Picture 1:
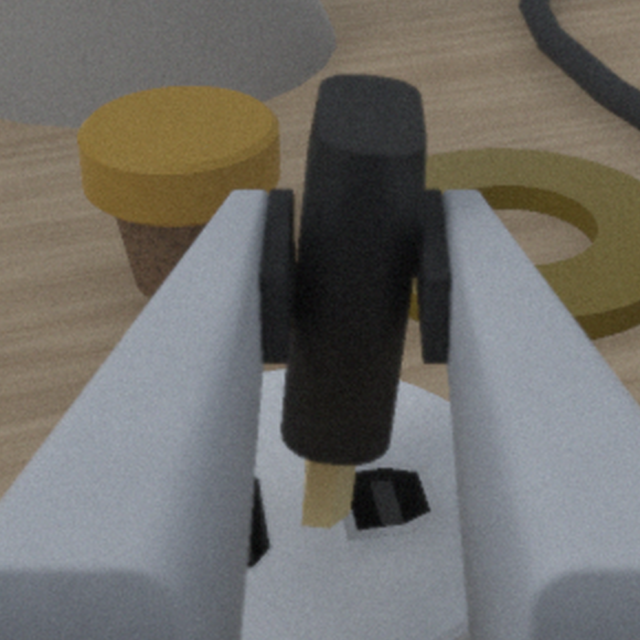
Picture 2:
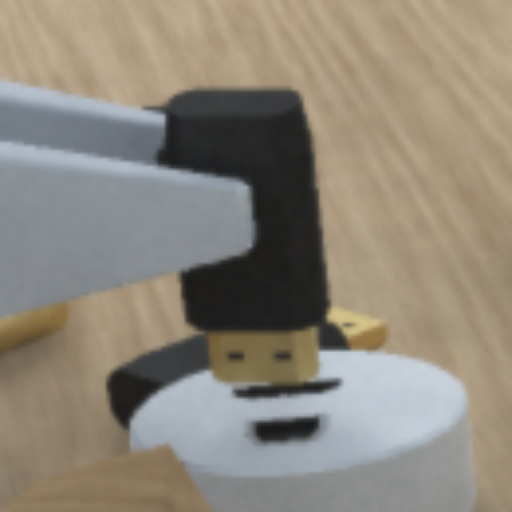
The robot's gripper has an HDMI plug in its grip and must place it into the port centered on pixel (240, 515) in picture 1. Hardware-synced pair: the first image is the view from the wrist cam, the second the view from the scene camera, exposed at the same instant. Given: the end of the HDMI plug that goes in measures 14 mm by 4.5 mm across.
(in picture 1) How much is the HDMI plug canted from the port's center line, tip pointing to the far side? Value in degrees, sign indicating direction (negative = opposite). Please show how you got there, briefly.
If it were straight, the HDMI plug would be seen about 49° from end-on
It's seen about 50° from end-on
Its rear end leans 50 - 49 = 1° to the far side, so its tip points to the near side
Final answer: -1

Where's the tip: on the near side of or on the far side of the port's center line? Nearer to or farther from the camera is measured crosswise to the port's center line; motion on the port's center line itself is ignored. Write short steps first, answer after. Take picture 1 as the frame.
Picture 1: tip at [326, 479], port at [240, 515]
Picture 2: tip at [265, 377], port at [286, 390]
Let g be the gap along the axis, d the offset away from picture 1's camera, and s the offset to the right in picture 1
s ≈ 8.7 mm
In picture 1 it looks 2.7 mm out along the axis: 0.74 g + 0.67 d - 0.03 s = 2.7
In picture 2 it looks -2.6 mm across the axis (right is positive): 0.99 d - 0.15 s = -2.6
Solving: g = 5.2 mm, d = -1.3 mm
Final answer: near side

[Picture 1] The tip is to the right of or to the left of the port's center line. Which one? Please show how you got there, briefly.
Tip at [326, 479], port at [240, 515]
Gap along the axis ≈ 5.2 mm
Pushed straight in, it lands at [327, 520]
Its miss has a component of 86.8 px right
Scale that way ≈ 10.0 px/mm
Offset = 86.8 / 10.0 = 8.7 mm
Final answer: right

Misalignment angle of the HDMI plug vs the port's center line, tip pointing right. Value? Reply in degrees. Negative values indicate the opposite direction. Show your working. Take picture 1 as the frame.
Tip at [326, 479]
30 mm back along its center line: [359, 210]
If it were straight, that would be at [323, 212]
The difference has a component of 36.0 px right
At about 11.3 px/mm, that's 36.0 / 11.3 = 3.2 mm
Its rear end leans asin(3.2 / 30) = 6° that way, so its tip points left
Final answer: -6

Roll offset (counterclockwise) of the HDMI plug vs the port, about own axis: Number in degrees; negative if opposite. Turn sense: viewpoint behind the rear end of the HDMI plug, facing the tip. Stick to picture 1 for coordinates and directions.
-11
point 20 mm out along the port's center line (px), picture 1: [232, 350]
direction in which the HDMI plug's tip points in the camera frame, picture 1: [-0.11, 0.91, 0.40]
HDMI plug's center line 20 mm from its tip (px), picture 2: [249, 240]
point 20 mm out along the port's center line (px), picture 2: [271, 250]
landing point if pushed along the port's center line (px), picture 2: [269, 413]

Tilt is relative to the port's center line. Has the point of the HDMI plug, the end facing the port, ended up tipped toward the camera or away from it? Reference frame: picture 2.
Away from it

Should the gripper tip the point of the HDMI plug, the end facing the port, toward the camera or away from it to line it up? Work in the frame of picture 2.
Toward the camera
